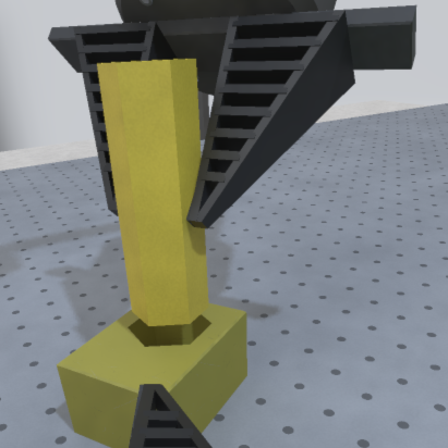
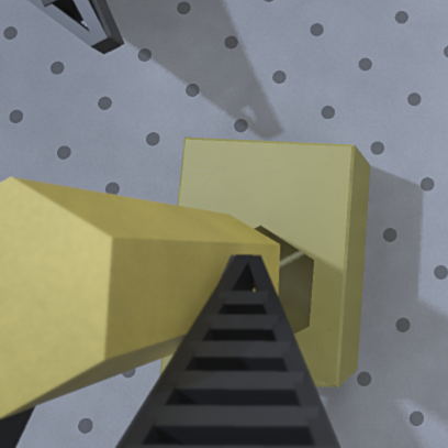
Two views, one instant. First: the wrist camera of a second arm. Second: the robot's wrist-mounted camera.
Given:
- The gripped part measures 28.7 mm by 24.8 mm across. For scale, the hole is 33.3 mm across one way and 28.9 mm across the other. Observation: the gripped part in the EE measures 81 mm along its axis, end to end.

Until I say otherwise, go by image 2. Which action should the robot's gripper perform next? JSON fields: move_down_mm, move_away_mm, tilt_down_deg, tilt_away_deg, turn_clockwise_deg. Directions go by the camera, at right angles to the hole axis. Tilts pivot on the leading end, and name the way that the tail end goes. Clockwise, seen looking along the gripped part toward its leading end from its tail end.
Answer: {"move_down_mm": 4.2, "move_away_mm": -3.8, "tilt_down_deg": -2, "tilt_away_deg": 1, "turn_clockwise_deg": 2}
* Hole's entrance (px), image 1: [169, 325]
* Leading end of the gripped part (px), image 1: [170, 309]
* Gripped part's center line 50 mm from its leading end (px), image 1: [157, 170]
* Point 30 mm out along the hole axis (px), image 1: [161, 254]
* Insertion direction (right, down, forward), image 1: [0.05, 0.85, 0.53]
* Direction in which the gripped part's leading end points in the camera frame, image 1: [0.04, 0.87, 0.49]
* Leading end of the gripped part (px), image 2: [226, 274]
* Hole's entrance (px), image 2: [255, 290]
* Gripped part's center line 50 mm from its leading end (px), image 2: [126, 284]
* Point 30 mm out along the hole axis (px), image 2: [212, 293]
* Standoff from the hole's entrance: 10.3 mm
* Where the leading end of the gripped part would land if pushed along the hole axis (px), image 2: [240, 274]
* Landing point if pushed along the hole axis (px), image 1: [172, 332]
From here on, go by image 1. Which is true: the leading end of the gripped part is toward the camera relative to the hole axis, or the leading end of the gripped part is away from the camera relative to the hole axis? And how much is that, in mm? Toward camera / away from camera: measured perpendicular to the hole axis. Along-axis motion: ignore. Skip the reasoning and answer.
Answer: Toward, 5.6 mm
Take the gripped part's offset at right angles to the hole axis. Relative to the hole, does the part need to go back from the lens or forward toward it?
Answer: Back from the lens, 5.6 mm.
